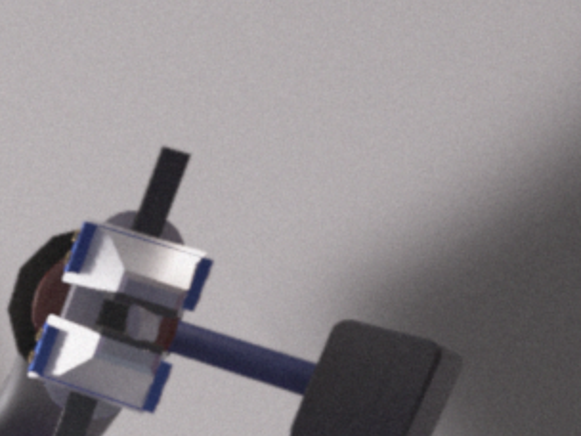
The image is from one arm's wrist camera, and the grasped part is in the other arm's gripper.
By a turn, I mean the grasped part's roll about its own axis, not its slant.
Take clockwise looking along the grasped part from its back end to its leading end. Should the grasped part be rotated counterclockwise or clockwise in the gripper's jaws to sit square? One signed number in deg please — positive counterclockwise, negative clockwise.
19
